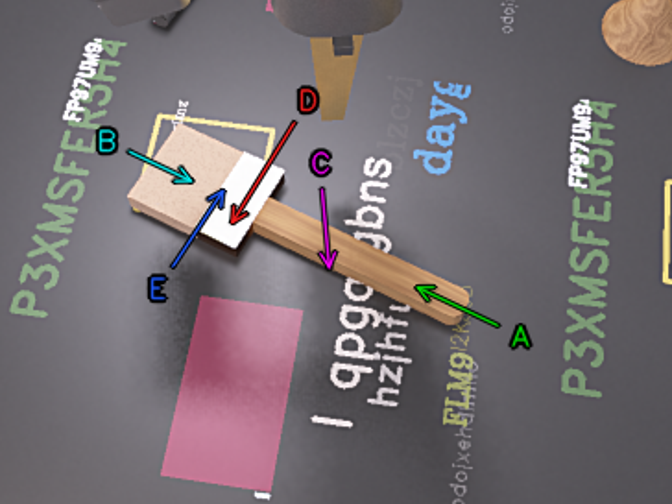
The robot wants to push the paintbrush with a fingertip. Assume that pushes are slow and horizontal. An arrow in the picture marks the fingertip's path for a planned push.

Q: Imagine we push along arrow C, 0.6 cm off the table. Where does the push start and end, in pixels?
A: From [321, 188] to [329, 267]

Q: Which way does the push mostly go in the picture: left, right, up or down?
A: down

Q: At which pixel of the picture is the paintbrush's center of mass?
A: [265, 216]

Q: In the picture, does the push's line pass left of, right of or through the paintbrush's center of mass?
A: Right of it

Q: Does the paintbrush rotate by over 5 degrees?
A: Yes
